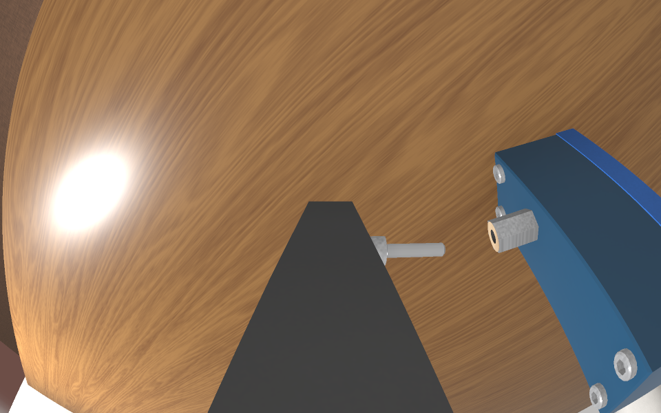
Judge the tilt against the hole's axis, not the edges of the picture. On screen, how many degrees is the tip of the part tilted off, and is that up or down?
13°, down
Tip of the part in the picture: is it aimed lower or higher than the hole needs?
lower
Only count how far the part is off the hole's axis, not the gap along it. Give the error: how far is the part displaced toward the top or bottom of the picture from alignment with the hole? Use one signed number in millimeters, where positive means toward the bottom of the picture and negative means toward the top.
-0.7 mm
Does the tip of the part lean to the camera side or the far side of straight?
It leans to the far side, by 15°.
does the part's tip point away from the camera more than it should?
yes
